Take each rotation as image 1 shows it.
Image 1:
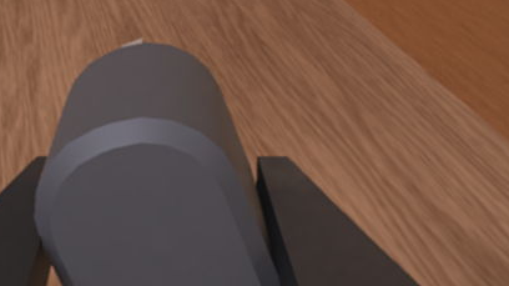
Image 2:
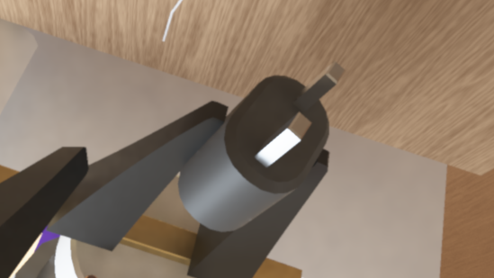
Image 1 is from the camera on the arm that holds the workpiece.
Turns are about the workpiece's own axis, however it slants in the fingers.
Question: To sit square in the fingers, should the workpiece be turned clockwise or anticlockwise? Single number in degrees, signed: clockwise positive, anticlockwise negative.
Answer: 21
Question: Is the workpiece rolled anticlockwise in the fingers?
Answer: yes
